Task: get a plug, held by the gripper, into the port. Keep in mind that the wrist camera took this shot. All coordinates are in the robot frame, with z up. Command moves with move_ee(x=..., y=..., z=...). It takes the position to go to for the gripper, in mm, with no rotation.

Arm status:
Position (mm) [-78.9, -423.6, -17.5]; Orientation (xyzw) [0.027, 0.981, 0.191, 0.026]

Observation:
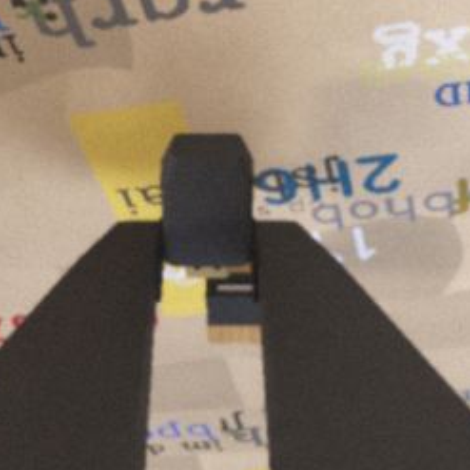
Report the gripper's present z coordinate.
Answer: -17.5
